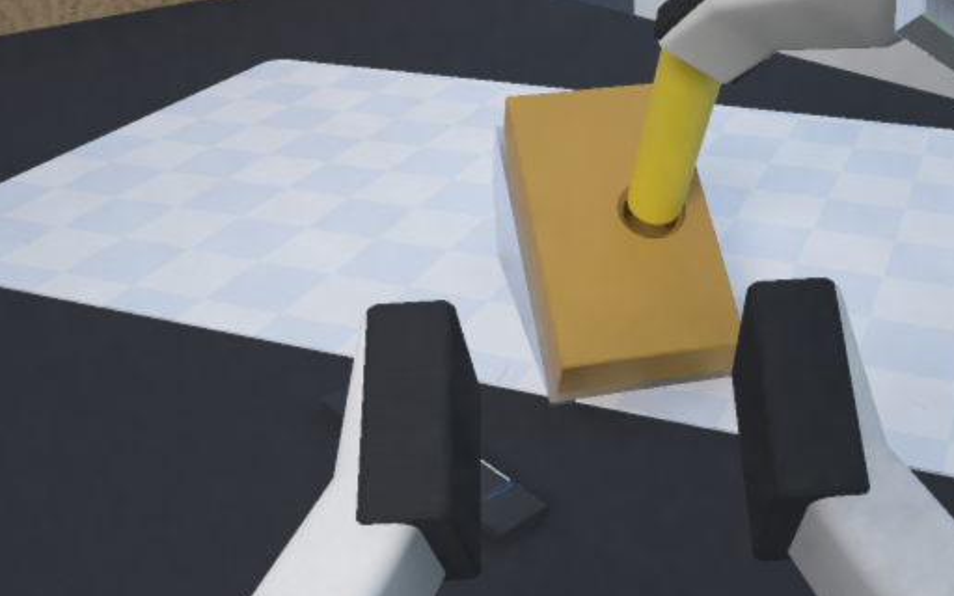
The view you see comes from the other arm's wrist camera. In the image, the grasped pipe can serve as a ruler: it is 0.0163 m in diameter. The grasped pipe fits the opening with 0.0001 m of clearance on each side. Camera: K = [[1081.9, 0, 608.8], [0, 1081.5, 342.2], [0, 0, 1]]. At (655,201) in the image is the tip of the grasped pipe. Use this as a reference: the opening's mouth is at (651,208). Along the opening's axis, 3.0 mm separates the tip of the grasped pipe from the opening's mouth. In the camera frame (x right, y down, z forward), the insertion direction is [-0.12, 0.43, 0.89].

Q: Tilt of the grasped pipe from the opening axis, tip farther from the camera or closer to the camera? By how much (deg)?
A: Closer, 2°
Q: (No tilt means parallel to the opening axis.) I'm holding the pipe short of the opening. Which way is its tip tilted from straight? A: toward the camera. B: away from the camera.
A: A
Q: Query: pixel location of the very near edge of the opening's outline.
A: (644,231)
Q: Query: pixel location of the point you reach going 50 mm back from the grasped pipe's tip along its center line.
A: (686,84)
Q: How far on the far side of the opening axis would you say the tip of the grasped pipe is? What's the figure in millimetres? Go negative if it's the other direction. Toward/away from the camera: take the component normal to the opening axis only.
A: 0.9
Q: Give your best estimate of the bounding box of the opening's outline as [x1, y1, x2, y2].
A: [623, 185, 679, 233]
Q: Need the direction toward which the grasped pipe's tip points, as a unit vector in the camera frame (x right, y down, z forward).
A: [-0.12, 0.47, 0.87]
